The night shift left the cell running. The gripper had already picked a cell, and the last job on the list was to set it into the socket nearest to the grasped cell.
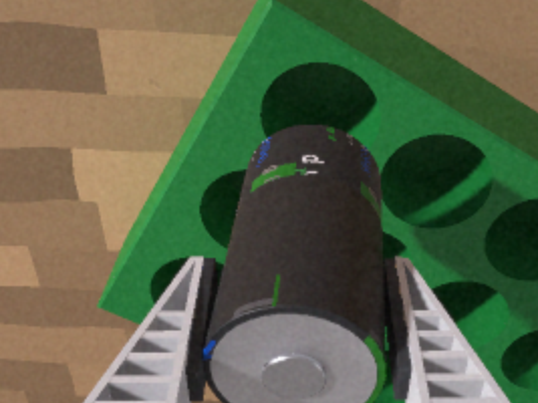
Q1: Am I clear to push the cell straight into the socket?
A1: Yes. It's lined up and straight, so slide it straight in.
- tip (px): (313, 183)
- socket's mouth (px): (320, 118)
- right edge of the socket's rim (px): (379, 125)
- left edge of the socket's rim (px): (260, 111)
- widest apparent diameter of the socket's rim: 120 px
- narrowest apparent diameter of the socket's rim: 106 px
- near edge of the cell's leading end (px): (319, 124)
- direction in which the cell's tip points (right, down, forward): [0.02, -0.63, 0.78]
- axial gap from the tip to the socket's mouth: 32 mm
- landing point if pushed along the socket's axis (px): (320, 118)
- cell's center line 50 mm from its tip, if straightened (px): (298, 329)
